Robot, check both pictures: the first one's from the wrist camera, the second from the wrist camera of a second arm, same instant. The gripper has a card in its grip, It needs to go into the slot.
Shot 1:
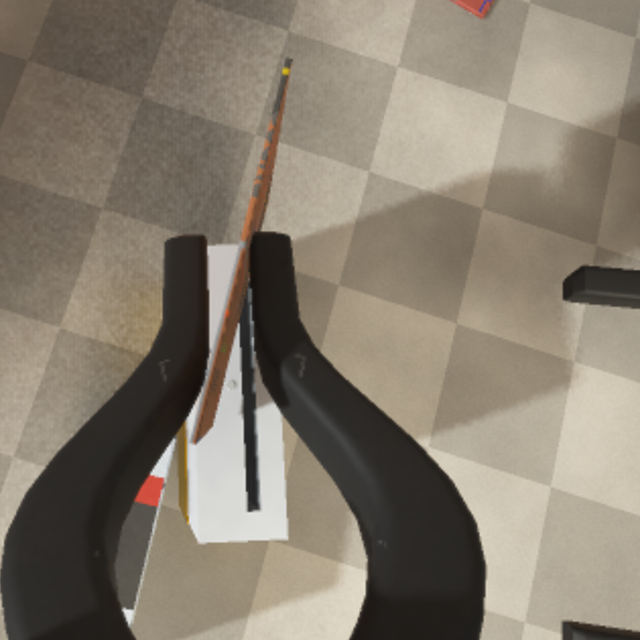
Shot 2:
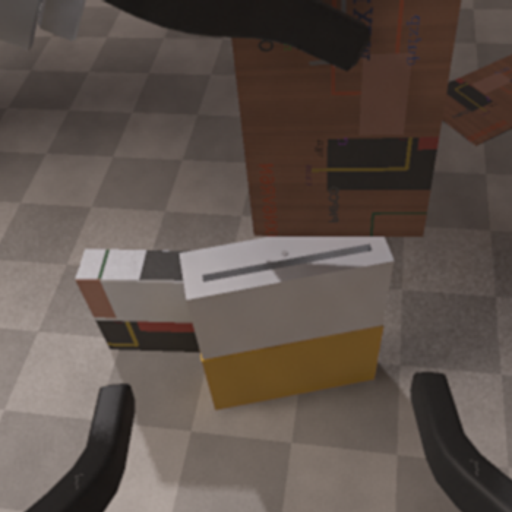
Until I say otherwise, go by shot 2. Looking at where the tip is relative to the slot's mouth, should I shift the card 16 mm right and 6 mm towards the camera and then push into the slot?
No. That move goes the wrong way. Tilt the card's back end 7 deg towards the camera, pivoting on its tip. Roll it 16 deg counterclockwise, as seen from its back end. Shift the card 16 mm left and 6 mm towards the camera. Then guide it straight in.
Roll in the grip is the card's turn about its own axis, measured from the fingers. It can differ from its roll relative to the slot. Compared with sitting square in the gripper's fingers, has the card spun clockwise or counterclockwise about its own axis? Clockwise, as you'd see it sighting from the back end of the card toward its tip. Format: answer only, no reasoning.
clockwise
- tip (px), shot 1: (239, 310)
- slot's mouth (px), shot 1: (248, 384)
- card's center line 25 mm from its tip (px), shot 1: (240, 297)
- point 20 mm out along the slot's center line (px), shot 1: (261, 382)
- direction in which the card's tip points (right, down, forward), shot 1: [0.04, 0.24, 0.97]
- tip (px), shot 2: (336, 236)
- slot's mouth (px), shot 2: (287, 262)
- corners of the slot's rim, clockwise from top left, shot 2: (201, 274), (369, 243), (372, 250), (203, 282)
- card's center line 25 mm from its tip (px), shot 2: (338, 168)
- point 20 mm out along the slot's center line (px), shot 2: (285, 217)
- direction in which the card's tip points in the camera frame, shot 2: [0.09, 0.64, 0.76]
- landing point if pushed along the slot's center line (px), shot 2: (336, 248)
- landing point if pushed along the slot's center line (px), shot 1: (236, 313)
